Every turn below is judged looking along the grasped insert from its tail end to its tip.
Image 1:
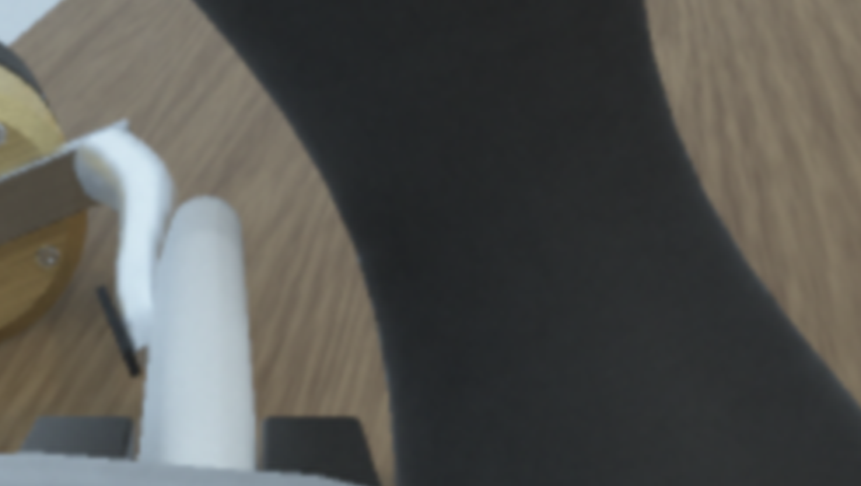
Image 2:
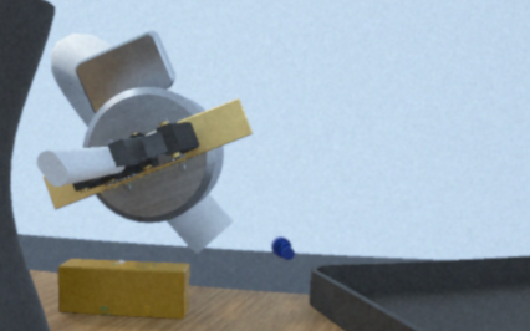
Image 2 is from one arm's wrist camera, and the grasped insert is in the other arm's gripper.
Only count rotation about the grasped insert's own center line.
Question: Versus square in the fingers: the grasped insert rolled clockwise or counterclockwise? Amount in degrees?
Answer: 18° clockwise
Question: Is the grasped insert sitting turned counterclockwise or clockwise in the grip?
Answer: Clockwise
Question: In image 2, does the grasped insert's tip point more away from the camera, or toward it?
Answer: Toward
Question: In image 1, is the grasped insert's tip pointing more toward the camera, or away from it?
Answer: Away
